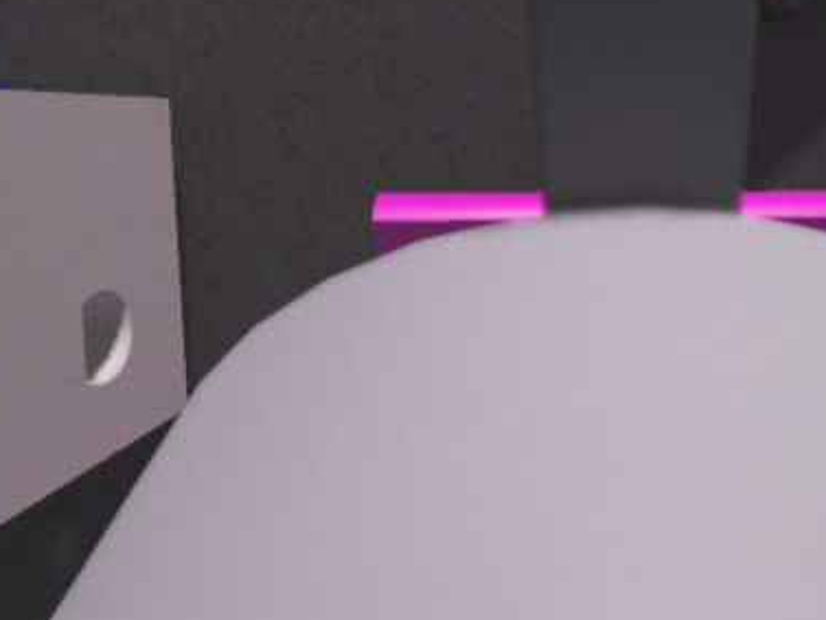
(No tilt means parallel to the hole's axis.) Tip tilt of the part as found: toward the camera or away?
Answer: As found, the tip is tilted 7° toward the camera.
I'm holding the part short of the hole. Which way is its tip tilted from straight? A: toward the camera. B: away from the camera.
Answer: A
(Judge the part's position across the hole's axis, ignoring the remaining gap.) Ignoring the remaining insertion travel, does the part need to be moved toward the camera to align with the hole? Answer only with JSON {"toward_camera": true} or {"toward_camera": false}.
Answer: {"toward_camera": false}
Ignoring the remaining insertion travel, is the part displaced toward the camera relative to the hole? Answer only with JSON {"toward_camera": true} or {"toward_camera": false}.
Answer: {"toward_camera": true}
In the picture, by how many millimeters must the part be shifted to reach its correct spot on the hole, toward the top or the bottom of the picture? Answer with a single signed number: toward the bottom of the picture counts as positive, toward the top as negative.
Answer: +13 mm
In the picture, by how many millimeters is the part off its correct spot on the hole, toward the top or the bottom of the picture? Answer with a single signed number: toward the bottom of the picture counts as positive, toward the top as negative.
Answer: -13 mm
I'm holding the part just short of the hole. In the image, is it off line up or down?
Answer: up
